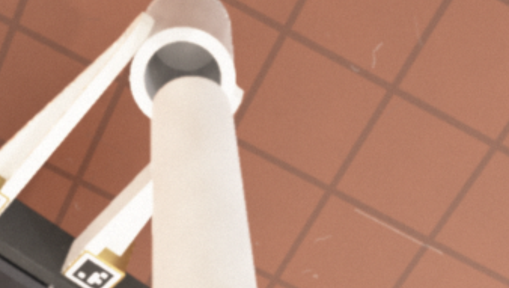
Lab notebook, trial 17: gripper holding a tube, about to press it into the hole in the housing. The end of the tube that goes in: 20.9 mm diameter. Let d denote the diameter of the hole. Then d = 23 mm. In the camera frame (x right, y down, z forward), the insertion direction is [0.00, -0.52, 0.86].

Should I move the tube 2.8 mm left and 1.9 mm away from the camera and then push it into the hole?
No. Tilt the tube's tail end 4° left and 11° towards the camera, pivoting on its tip. Then make that move, and slide it straight in.

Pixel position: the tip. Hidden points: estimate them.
(191, 110)

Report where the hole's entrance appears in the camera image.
(182, 80)

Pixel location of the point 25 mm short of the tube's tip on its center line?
(195, 167)

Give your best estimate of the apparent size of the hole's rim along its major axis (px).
79

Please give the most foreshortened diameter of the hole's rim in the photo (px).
76

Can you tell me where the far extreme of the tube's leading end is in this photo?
(188, 140)

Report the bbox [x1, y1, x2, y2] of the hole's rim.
[143, 40, 222, 117]

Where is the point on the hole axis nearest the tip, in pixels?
(179, 116)

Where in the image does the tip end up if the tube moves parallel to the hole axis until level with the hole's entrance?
(192, 74)
